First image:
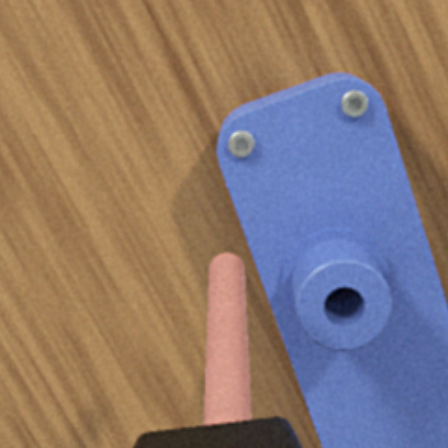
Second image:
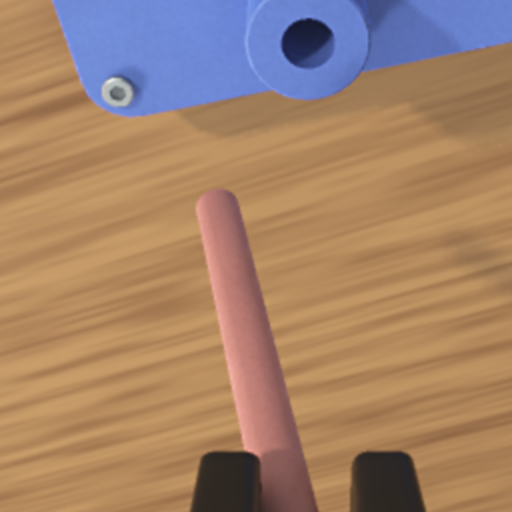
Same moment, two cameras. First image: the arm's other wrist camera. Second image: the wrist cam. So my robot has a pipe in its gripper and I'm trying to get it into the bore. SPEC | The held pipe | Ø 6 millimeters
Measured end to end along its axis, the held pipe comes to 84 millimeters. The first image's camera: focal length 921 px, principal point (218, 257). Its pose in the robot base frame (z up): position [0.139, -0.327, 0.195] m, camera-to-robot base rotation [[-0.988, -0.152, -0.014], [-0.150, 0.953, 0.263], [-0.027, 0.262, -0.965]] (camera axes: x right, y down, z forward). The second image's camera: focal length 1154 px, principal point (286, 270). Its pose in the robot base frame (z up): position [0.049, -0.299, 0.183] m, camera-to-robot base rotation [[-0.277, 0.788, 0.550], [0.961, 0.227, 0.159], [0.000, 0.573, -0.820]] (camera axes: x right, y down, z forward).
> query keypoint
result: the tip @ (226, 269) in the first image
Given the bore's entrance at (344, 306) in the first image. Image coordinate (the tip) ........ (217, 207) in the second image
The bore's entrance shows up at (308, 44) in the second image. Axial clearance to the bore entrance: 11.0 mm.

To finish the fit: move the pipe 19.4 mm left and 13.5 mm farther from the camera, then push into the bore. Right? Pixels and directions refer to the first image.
Not yet. That move goes the wrong way. Swing the pipe's rear end 10 degrees closer to the camera, pivoting on its tip. Move the pipe 19.4 mm right and 13.5 mm farther from the camera. Then guide it straight in.
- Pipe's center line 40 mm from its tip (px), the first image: (227, 401)
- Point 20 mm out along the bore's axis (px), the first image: (357, 345)
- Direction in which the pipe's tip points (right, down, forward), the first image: [0.01, -0.42, 0.91]
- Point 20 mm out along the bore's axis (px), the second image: (310, 110)
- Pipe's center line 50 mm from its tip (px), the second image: (274, 452)
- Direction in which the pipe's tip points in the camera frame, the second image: [-0.17, -0.57, 0.81]
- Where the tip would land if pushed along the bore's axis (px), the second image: (221, 168)
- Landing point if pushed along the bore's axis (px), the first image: (228, 252)
